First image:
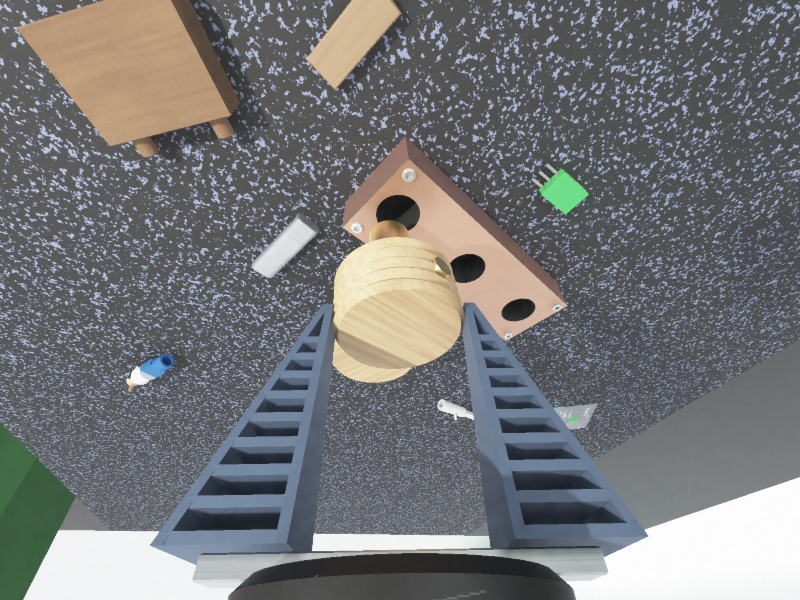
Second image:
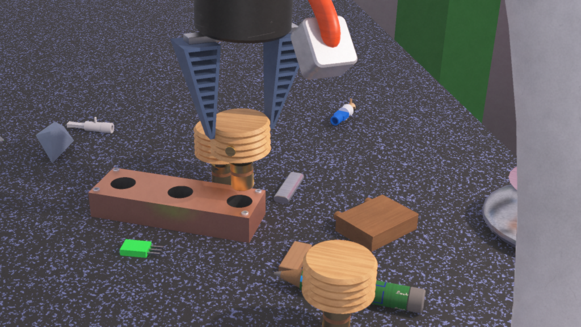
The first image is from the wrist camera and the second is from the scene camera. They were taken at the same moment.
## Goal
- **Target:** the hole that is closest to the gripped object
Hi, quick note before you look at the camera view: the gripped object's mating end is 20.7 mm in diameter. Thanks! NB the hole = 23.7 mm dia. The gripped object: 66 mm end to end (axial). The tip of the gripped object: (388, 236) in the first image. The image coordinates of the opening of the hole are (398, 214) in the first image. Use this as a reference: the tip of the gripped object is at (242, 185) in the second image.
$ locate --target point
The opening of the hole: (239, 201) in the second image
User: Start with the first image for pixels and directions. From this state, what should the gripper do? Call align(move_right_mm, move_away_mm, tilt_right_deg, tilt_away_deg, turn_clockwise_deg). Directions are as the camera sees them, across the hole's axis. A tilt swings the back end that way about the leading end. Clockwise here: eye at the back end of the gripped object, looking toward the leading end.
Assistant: align(5.6, -4.6, -3, 0, 0)
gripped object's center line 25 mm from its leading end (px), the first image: (392, 267)
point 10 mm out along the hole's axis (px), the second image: (239, 191)
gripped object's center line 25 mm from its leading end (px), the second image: (241, 161)
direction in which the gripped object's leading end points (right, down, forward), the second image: [0.01, 0.88, 0.48]
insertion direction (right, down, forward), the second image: [-0.02, 0.89, 0.46]
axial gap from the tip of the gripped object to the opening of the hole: 12.5 mm
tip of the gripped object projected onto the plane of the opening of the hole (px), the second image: (242, 197)
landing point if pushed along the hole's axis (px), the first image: (388, 222)
